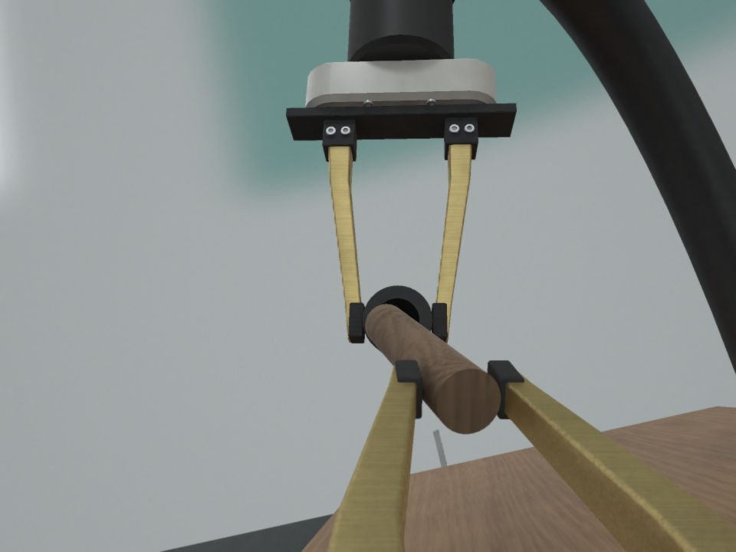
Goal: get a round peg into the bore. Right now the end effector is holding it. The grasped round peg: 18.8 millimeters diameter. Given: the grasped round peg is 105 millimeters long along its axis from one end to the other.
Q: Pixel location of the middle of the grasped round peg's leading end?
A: (385, 324)
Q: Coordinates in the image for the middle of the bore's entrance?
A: (397, 320)
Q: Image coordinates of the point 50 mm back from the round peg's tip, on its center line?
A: (415, 352)
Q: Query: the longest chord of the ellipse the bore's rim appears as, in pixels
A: 44 px
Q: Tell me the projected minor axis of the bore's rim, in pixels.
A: 44 px
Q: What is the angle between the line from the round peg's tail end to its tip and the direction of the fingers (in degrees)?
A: 11 deg
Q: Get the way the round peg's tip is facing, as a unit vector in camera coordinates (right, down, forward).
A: [-0.19, -0.12, 0.97]
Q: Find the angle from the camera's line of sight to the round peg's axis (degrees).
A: 17 deg
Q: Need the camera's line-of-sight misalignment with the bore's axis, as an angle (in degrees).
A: 6 deg
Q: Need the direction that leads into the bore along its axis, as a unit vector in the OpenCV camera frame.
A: [0.07, 0.17, 0.98]
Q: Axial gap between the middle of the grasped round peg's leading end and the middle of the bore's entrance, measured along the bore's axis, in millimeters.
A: Unclear from nearly end-on: about 0 to 29 mm. A look from the side would settle it.
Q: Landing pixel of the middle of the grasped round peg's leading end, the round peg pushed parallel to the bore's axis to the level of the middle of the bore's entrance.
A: (386, 326)
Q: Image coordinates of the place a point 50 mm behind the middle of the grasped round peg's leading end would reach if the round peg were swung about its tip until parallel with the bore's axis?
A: (379, 312)
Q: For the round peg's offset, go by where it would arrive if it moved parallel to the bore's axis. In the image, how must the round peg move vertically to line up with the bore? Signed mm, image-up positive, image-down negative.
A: +3 mm
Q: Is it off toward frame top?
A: No
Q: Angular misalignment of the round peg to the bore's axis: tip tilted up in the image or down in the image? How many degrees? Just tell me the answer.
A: Up, 17 deg
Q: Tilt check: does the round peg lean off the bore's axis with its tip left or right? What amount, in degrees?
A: Left, 15 deg
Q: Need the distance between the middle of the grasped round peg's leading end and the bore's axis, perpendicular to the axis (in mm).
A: 6 mm
